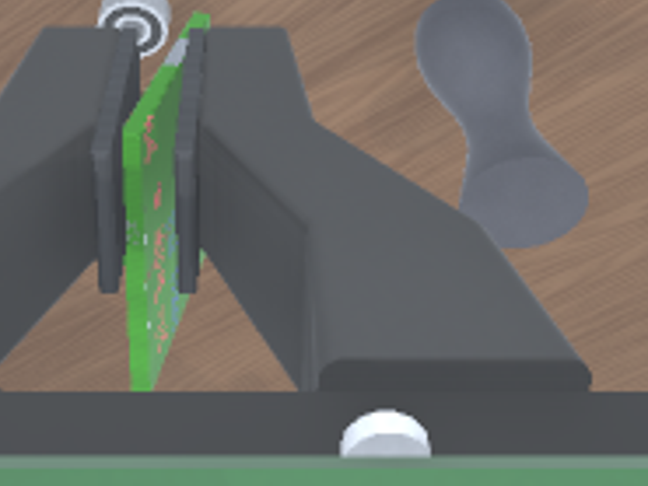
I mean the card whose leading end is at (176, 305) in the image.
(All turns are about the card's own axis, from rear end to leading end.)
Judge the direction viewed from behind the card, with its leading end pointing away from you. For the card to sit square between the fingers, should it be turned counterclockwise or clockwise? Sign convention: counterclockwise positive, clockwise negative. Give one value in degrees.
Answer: 14

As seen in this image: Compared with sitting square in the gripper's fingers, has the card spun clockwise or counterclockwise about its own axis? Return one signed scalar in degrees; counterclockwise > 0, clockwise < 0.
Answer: -14

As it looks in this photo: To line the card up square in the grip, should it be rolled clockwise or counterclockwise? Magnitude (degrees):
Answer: Counterclockwise, 14°
